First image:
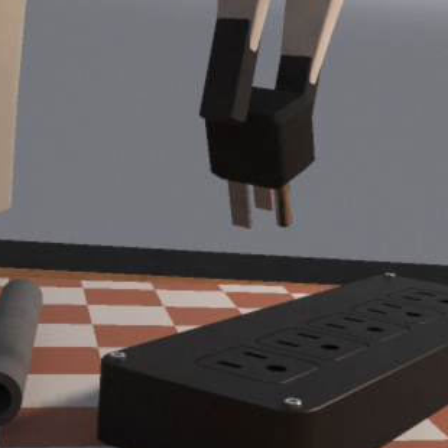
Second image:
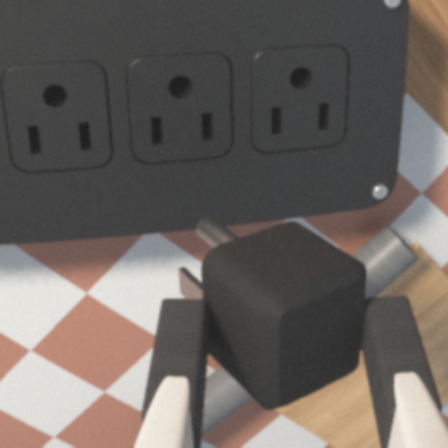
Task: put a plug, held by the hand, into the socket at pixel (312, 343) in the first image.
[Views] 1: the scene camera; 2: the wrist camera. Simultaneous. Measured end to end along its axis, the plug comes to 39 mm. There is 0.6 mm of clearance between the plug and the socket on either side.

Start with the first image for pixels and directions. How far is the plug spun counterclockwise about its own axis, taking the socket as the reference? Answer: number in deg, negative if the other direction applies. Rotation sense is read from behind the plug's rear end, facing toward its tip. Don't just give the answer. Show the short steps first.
Across its tip, its midline runs from x=245, y=216 to x=291, y=225
Matched to the socket, that would run from x=245, y=216 to x=291, y=225
So it's rolled about 0°
So: 0
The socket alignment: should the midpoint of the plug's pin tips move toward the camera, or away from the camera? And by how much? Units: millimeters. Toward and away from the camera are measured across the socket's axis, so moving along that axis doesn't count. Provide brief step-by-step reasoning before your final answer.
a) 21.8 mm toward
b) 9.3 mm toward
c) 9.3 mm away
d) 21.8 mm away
The first image: tip at x=268, y=220, socket at x=312, y=343
The second image: tip at x=206, y=250, socket at x=181, y=109
Let g be the gap along the axis, d the offset away from the first image's camera, and s the offset to the right in the first image
s ≈ -16.7 mm
In the first image it looks 35.6 mm out along the axis: 0.97 g + 0.26 d + 0.01 s = 35.6
In the second image it looks -4.8 mm across the axis (right is positive): -0.97 d - 0.25 s = -4.8
Solving: g = 34.4 mm, d = 9.3 mm
So: b
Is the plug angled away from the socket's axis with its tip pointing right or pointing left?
right
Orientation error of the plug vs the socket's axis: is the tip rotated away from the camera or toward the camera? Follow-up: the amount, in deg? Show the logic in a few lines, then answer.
If it were straight, the plug would be seen about 82° from end-on
It's seen about 63° from end-on
Its rear end leans 82 - 63 = 19° toward the camera, so its tip points away from the camera
So: 19° away
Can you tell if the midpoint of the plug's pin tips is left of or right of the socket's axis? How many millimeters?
16.7 mm left
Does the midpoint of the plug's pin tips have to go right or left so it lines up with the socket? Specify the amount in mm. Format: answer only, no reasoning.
16.7 mm right
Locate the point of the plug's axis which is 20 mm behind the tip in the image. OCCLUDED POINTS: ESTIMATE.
x=262, y=160
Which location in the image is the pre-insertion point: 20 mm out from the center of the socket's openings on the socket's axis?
x=318, y=278
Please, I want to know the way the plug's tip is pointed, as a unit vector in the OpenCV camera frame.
[0.05, 0.88, 0.47]
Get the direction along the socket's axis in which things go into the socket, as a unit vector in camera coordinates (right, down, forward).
[-0.09, 0.98, 0.15]
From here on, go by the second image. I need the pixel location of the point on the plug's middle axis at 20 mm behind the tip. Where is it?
x=259, y=294
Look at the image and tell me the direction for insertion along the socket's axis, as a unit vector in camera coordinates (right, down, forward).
[-0.22, -0.29, 0.93]
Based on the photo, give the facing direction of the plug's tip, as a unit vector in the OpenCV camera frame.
[-0.55, -0.21, 0.81]
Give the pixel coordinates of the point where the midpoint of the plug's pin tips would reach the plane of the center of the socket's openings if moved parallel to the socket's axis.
x=185, y=178
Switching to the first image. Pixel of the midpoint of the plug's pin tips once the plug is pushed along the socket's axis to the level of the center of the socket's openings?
x=258, y=330
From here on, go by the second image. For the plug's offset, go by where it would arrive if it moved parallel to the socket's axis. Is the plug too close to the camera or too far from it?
Too far
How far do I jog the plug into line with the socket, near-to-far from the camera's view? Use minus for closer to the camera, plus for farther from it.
-18.6 mm
